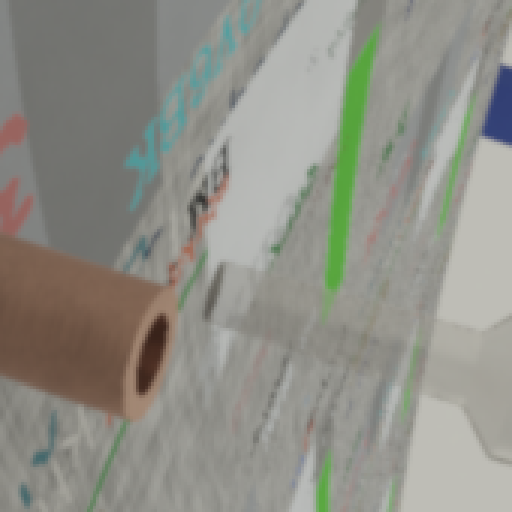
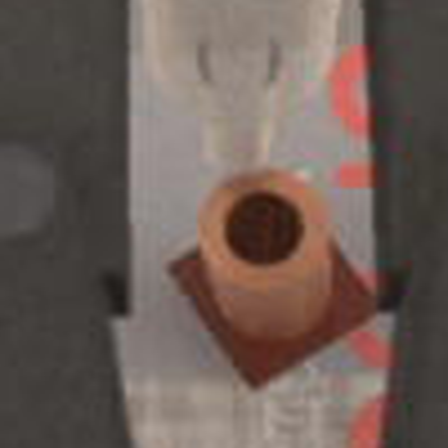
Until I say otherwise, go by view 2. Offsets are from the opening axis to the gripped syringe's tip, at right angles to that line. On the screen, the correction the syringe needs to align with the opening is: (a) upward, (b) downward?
(b) downward
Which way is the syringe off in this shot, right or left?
It's off to the left.
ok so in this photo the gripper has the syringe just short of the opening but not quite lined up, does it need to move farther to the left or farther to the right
farther to the right
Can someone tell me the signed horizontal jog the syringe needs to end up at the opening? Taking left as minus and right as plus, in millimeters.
+1.9 mm
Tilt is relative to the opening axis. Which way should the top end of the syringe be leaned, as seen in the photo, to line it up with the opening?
Left
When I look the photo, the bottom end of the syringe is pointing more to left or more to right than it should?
left
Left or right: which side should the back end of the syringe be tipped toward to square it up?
Left
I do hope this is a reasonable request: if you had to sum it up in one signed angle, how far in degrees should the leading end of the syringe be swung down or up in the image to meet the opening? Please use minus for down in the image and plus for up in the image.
+3°
